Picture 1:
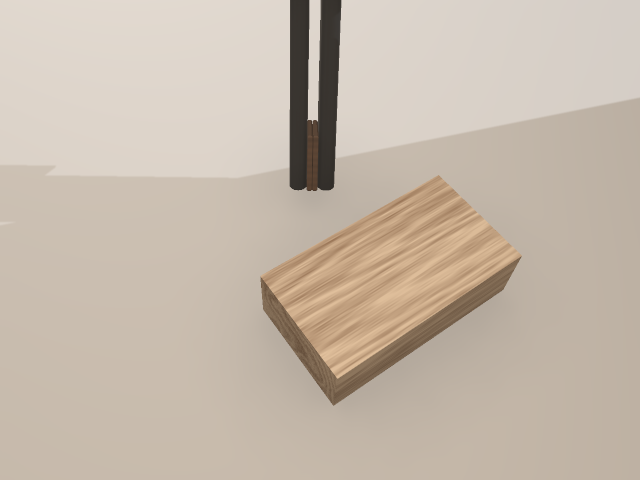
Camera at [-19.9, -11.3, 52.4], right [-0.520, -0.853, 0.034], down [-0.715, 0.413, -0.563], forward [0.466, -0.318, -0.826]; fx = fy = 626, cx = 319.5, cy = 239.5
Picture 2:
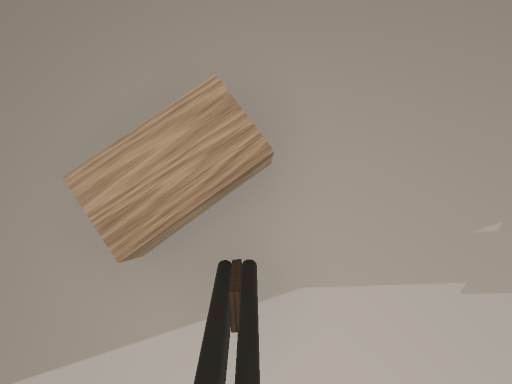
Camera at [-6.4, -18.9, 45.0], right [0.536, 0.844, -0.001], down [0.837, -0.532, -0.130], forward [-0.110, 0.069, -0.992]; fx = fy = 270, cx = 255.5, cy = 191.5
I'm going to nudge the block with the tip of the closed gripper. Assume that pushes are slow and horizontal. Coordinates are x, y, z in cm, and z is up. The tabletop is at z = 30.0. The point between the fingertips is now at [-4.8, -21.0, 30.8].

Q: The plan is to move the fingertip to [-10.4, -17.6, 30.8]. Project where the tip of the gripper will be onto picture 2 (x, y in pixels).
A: [236, 151]

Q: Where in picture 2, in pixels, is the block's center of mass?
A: [176, 170]

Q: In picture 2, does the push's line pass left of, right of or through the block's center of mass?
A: Right of it

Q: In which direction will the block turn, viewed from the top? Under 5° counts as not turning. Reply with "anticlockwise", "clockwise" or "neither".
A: anticlockwise
